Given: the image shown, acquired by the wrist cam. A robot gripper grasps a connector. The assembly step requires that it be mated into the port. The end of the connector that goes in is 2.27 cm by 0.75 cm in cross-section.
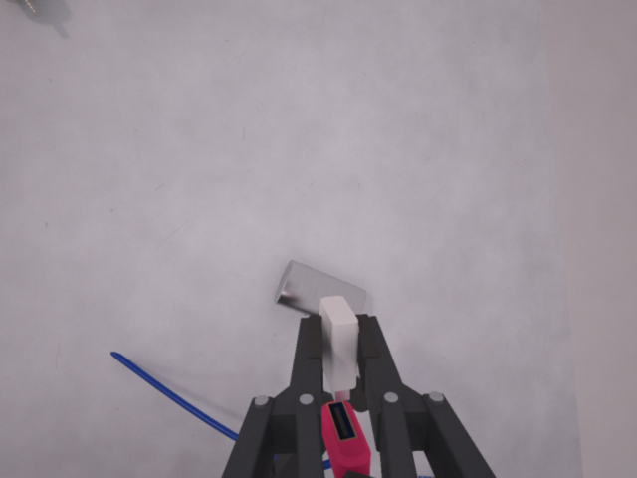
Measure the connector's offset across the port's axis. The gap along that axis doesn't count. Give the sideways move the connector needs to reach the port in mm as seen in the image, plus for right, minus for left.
+2.9 mm

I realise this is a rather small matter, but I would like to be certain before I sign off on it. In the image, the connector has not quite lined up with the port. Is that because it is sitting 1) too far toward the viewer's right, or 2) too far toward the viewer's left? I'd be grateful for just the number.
2

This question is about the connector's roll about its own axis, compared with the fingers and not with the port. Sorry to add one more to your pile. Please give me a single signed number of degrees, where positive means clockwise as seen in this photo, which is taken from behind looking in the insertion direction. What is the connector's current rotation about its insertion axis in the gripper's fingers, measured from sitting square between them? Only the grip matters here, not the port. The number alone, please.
-13

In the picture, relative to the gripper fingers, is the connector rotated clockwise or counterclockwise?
It's rotated counterclockwise.

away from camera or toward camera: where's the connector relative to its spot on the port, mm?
away from camera, 11.0 mm
